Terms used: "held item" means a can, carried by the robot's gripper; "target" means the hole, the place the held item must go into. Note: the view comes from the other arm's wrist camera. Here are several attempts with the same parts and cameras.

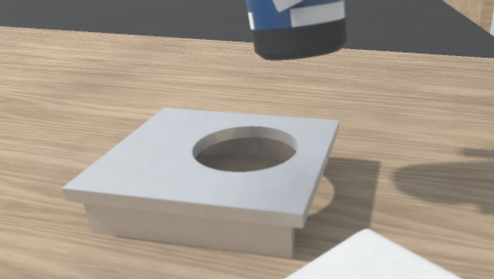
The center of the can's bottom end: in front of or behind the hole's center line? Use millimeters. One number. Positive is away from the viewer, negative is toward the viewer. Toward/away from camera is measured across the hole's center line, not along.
5
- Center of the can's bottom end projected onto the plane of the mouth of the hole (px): [302, 138]
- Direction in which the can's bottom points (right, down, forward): [0.12, 0.90, 0.43]

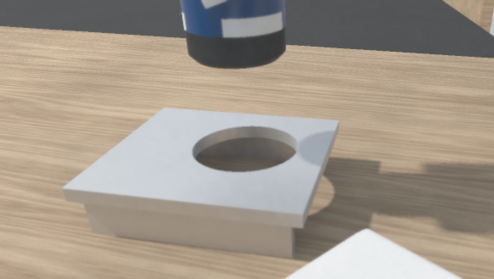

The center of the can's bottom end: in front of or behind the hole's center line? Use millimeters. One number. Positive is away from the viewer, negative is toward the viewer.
0
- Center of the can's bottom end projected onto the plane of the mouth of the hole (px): [245, 146]
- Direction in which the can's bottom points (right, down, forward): [0.00, 0.84, 0.54]

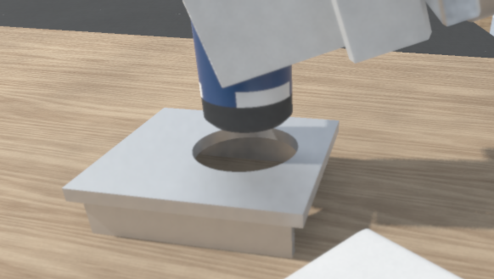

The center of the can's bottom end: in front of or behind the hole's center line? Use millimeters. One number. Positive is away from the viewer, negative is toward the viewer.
3
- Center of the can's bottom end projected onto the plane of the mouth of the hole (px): [250, 143]
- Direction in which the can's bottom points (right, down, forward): [0.00, 0.84, 0.54]

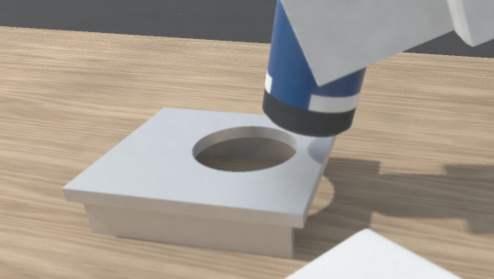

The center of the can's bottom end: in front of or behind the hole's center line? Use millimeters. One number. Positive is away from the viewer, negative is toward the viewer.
-3
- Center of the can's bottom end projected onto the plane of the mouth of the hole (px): [306, 148]
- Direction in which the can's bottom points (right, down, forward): [-0.19, 0.83, 0.53]

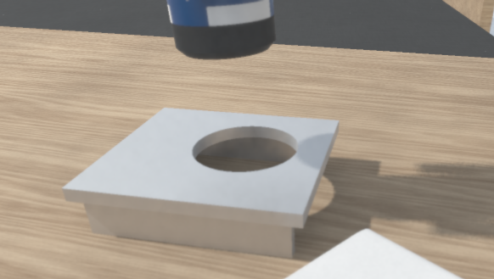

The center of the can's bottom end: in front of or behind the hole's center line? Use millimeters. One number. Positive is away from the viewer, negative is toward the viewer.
-2
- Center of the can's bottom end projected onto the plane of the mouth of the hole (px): [237, 149]
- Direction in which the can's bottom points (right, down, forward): [0.05, 0.86, 0.50]

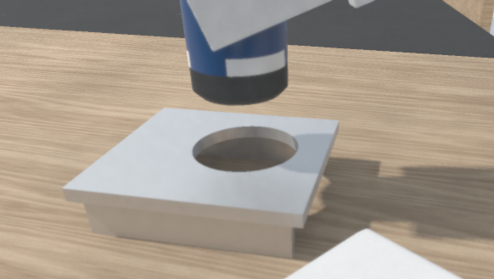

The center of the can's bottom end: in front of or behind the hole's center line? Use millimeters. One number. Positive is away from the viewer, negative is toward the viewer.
-3
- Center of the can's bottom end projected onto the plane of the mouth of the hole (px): [246, 150]
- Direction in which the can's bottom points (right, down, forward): [0.00, 0.84, 0.54]

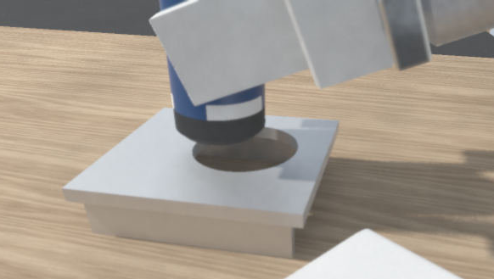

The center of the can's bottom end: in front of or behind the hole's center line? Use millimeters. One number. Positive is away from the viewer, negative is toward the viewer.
2
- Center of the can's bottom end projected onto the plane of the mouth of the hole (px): [223, 145]
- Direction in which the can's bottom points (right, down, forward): [-0.04, 0.84, 0.54]
